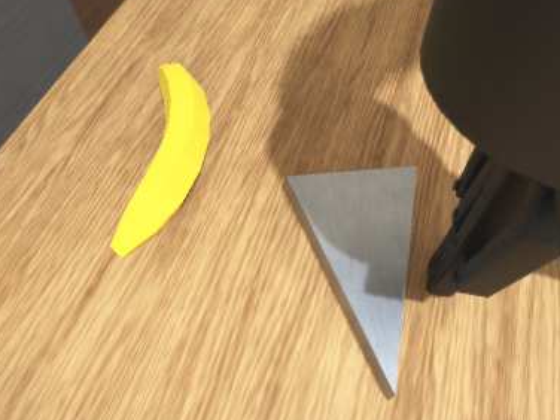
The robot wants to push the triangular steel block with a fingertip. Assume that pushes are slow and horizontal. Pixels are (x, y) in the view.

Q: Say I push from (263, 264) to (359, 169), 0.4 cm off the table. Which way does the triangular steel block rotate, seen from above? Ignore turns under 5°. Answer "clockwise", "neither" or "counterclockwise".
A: clockwise
